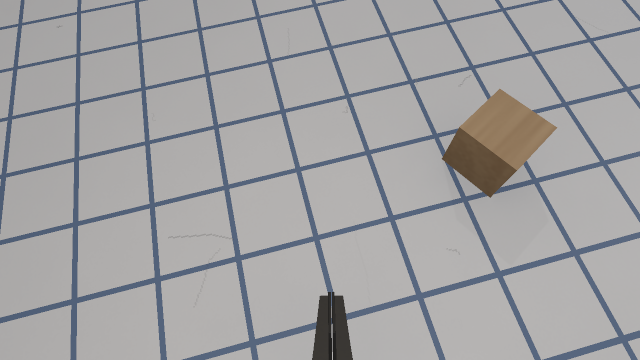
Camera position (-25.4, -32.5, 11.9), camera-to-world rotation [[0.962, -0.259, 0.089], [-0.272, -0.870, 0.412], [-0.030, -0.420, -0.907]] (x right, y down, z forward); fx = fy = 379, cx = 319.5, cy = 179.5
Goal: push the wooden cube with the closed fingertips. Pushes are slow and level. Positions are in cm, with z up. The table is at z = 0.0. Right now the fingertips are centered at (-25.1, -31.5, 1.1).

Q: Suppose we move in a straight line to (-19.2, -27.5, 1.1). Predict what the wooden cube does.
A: It slides, and turns clockwise by about 30° (seen from above).

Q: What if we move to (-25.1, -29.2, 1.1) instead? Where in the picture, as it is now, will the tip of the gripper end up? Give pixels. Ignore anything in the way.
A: (309, 231)

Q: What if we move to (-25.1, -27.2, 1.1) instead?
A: (293, 173)

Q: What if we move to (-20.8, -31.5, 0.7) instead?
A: (473, 268)
